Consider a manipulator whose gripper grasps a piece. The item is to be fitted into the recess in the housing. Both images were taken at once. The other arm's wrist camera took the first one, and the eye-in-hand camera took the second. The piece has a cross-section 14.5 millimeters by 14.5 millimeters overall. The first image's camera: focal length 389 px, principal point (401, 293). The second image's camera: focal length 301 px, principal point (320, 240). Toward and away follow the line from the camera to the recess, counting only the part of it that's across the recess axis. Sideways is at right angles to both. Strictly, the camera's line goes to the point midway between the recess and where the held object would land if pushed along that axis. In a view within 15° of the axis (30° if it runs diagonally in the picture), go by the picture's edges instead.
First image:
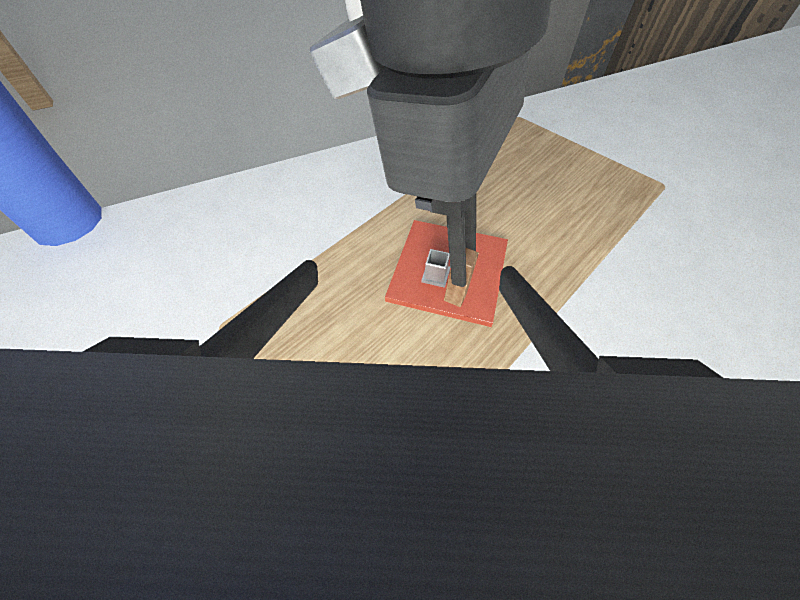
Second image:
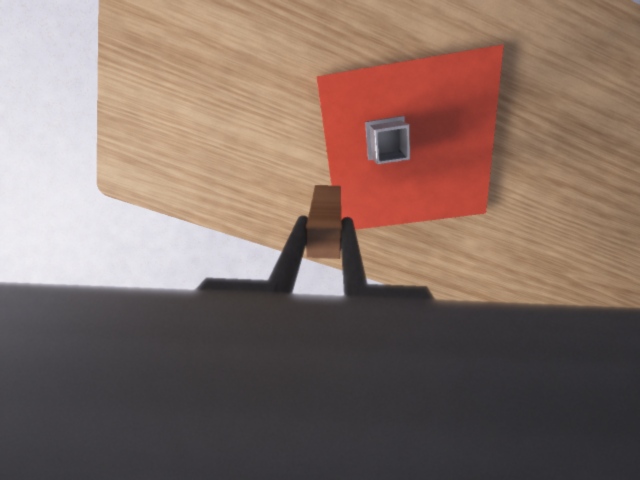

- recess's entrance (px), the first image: (438, 258)
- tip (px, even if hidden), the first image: (455, 297)
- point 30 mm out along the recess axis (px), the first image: (440, 234)
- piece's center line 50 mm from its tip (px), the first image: (465, 259)
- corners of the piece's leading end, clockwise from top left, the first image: (450, 287), (466, 294), (460, 307), (444, 300)
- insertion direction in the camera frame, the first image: [0.00, 0.57, 0.82]
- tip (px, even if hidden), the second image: (327, 197)
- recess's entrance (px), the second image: (392, 145)
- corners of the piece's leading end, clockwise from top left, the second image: (315, 185), (339, 186), (338, 208), (315, 207)
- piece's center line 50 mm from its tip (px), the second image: (323, 239)
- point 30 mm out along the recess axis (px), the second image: (405, 156)
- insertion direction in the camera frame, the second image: [0.03, -0.45, 0.89]
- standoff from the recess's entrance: 2.5 mm
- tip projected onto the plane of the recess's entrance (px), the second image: (327, 195)
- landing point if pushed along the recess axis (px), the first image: (454, 299)

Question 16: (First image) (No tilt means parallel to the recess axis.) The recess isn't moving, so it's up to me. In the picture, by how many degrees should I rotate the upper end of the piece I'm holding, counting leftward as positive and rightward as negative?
2°

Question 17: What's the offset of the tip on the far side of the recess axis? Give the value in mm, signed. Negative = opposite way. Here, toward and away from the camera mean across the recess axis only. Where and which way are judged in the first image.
-40.0

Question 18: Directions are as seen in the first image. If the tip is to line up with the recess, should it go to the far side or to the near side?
far side

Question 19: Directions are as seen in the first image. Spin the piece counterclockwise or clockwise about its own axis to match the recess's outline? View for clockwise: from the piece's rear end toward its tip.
counterclockwise

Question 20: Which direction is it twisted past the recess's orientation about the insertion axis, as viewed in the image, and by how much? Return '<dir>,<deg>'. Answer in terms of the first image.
clockwise,9

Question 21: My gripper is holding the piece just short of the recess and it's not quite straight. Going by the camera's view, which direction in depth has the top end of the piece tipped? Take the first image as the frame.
Toward the camera

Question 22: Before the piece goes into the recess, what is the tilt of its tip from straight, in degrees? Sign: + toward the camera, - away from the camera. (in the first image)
-2°

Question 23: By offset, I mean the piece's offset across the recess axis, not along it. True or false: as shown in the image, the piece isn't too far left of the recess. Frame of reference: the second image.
False

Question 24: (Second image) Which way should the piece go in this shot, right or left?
It should go right.

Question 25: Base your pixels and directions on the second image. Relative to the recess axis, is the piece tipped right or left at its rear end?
left

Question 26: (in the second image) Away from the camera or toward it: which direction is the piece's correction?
Toward the camera.

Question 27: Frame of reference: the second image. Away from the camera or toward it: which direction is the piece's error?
Away from the camera.
